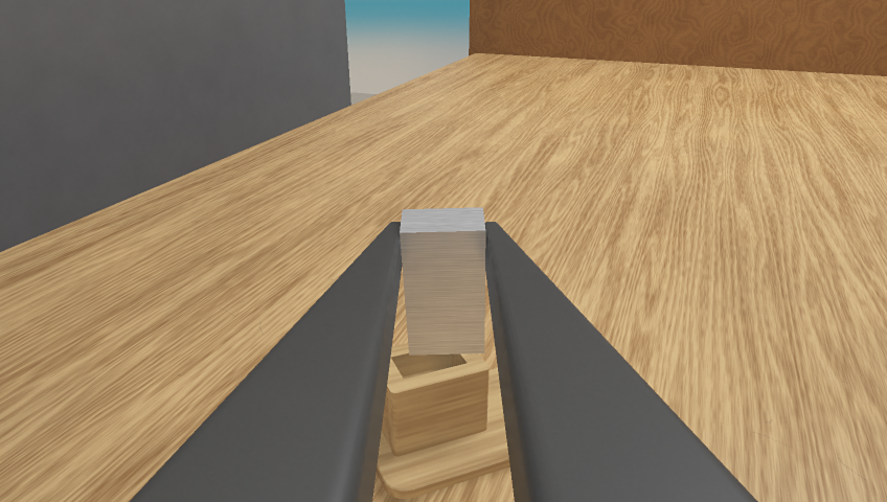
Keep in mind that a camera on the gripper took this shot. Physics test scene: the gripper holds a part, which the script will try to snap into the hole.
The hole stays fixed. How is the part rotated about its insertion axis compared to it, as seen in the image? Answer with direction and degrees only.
clockwise 23 degrees
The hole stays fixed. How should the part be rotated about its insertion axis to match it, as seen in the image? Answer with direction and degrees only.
counterclockwise 23 degrees
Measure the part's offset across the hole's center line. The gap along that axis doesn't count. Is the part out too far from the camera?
No
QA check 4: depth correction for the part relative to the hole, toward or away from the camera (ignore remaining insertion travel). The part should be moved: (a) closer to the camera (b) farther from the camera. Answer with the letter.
b
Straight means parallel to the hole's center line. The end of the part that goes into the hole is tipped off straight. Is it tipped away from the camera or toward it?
away
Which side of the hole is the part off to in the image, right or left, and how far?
Right, 5.4 mm
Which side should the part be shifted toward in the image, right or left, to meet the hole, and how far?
Left, 5.4 mm
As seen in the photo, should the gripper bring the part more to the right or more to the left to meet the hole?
It should bring it more to the left.
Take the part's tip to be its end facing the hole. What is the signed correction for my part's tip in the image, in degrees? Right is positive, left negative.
-2°
